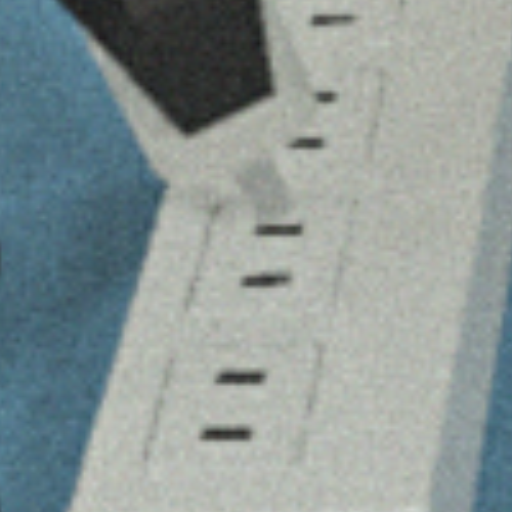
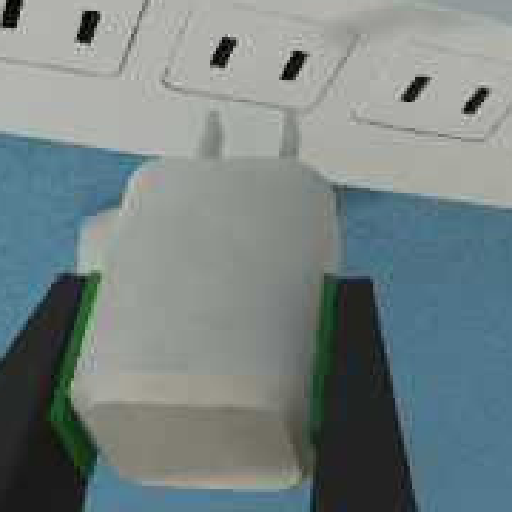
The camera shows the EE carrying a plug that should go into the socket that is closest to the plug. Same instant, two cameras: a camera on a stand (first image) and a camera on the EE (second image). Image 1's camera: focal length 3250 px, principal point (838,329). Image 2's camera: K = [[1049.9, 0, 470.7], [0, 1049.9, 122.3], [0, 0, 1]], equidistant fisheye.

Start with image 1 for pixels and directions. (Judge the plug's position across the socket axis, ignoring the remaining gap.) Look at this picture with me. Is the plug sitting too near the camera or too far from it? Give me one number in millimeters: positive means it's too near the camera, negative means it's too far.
+1 mm
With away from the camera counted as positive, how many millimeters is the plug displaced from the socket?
-1 mm
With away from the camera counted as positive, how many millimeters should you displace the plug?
1 mm
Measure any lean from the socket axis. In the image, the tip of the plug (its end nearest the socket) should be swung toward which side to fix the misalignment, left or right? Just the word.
left
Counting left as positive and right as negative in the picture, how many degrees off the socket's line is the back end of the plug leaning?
10°
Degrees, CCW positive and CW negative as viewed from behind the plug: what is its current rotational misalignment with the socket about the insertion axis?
27°
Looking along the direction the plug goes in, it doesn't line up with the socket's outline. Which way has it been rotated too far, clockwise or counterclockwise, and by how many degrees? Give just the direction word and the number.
counterclockwise 27
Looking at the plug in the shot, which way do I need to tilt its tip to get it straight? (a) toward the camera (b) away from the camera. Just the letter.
a
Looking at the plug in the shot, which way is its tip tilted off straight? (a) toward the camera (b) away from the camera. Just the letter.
b
